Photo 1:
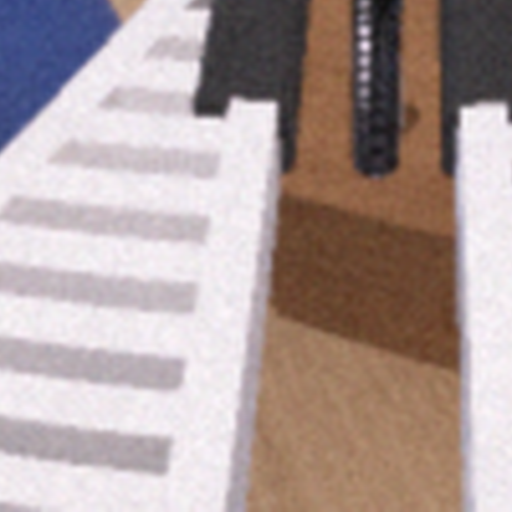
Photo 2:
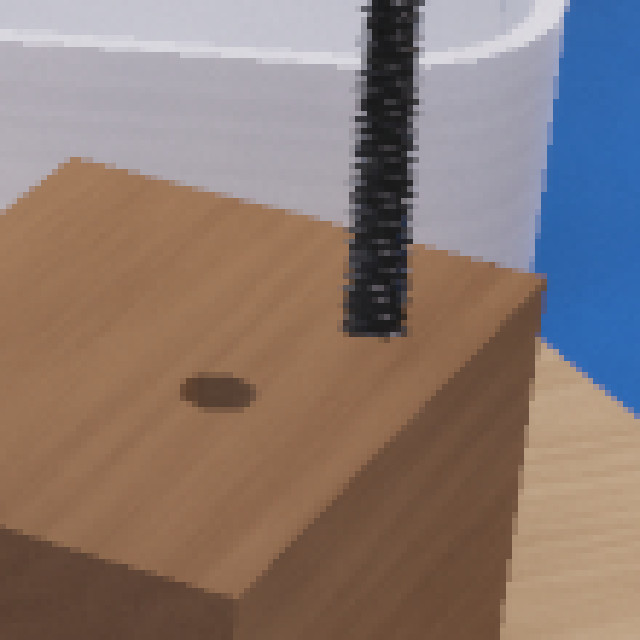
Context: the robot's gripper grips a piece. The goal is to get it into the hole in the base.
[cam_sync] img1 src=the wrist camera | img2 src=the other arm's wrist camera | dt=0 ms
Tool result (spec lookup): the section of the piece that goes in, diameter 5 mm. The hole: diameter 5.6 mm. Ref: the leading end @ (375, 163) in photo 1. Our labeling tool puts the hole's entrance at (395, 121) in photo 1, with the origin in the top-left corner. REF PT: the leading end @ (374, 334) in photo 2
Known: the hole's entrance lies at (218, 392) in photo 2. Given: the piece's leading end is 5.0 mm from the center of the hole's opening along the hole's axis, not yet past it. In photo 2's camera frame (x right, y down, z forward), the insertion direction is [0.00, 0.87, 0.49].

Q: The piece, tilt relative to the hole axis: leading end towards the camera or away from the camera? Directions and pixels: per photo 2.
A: Towards
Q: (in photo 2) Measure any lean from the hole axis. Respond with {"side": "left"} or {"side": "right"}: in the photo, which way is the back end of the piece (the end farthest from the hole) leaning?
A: {"side": "left"}
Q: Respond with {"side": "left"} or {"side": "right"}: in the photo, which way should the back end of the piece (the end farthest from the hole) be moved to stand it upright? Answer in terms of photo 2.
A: {"side": "right"}
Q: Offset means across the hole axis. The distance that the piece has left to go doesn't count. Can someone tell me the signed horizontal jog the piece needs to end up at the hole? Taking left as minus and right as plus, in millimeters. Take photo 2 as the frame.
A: -10.5 mm
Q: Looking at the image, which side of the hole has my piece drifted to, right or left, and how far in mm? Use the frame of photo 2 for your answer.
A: Right, 10.5 mm
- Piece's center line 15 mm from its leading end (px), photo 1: (376, 67)
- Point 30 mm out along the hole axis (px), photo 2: (251, 2)
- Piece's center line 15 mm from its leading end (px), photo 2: (386, 122)
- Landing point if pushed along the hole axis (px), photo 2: (367, 397)
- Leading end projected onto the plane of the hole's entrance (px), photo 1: (391, 191)
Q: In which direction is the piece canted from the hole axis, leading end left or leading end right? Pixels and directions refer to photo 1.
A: Left
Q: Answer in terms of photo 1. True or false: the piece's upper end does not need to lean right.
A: true
